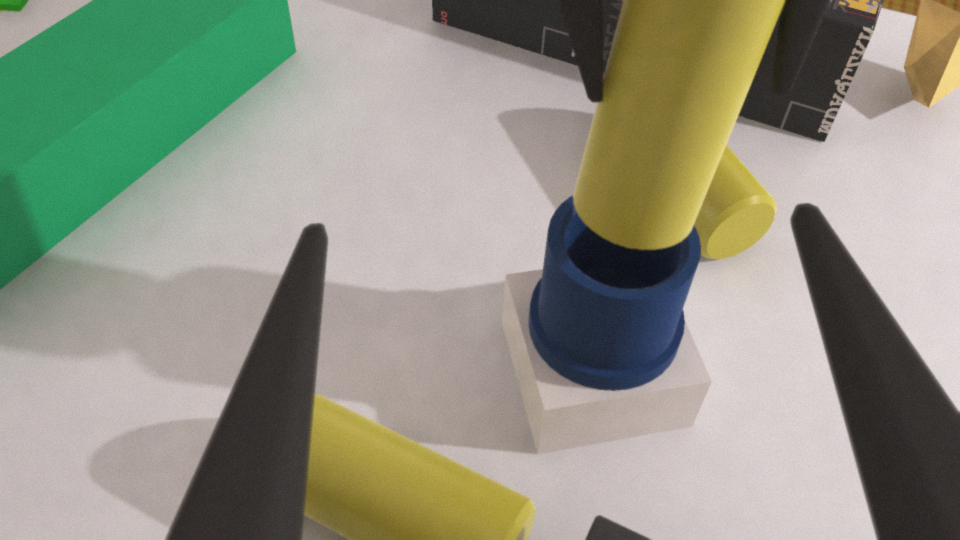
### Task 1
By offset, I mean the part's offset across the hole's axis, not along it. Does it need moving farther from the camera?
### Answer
Yes.

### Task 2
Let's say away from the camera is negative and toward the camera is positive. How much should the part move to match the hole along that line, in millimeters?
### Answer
-1 mm

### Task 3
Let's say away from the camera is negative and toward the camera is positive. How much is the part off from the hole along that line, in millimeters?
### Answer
+1 mm

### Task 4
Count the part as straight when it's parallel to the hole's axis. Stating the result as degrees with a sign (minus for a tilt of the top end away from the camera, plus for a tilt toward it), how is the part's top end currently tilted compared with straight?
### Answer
-6°

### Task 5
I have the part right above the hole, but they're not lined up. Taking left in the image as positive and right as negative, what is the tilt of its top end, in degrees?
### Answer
-4°

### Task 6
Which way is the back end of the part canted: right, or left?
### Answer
It's canted right.

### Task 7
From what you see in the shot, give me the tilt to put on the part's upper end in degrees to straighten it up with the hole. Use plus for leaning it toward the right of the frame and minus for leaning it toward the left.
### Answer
-4°
